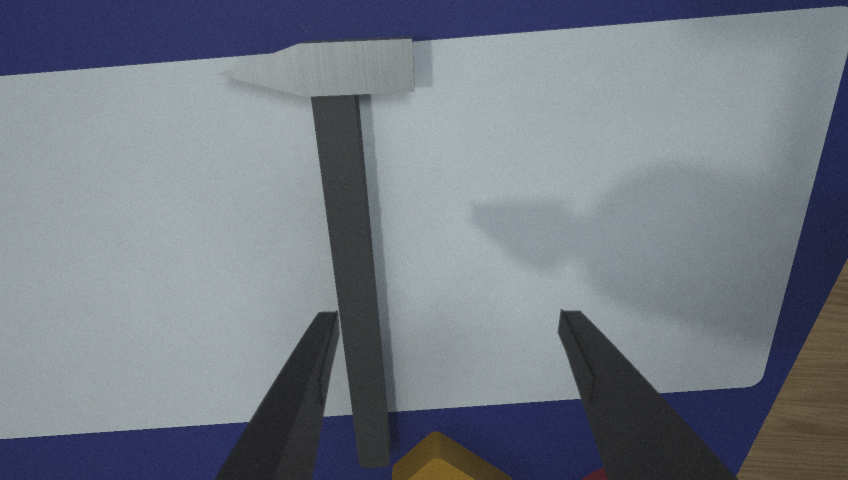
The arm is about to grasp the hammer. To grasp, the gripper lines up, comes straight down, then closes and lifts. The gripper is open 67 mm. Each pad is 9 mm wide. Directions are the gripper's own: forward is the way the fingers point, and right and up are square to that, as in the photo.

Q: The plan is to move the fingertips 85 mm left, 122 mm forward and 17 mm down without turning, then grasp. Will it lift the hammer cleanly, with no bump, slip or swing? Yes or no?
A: No

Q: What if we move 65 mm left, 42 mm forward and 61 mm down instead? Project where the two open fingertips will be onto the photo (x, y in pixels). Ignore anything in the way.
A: [209, 387] and [366, 386]

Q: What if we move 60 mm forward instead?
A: [358, 239] and [521, 238]

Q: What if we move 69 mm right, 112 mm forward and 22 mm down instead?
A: [503, 235] and [630, 234]

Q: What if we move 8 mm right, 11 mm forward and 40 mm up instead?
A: [361, 184] and [591, 184]
